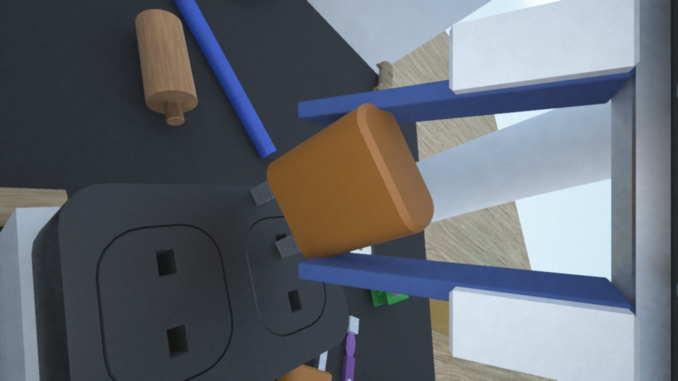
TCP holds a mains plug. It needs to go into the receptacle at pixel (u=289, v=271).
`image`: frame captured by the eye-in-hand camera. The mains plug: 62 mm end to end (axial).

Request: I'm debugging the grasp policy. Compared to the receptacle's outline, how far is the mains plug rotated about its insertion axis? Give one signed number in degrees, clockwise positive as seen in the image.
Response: -16.5°
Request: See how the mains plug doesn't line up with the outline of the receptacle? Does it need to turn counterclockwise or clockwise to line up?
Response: clockwise
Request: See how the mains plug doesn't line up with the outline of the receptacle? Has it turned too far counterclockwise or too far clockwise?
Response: counterclockwise
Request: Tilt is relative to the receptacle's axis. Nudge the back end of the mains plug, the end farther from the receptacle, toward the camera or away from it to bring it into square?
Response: Away from it
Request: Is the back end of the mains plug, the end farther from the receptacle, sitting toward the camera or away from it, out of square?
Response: Toward the camera
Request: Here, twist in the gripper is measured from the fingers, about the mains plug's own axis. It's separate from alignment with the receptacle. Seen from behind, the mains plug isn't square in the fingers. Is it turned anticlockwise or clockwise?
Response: anticlockwise
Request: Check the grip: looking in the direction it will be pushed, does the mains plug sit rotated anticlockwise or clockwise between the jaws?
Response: It sits rotated anticlockwise between the jaws.
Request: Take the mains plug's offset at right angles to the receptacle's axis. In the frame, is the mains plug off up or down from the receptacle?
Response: up
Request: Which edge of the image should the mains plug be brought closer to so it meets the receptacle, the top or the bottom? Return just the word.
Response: bottom
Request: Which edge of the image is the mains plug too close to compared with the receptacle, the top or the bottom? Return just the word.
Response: top
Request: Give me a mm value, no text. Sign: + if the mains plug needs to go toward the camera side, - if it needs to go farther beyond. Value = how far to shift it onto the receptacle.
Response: -2.6
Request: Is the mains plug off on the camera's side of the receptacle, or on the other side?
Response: the camera's side
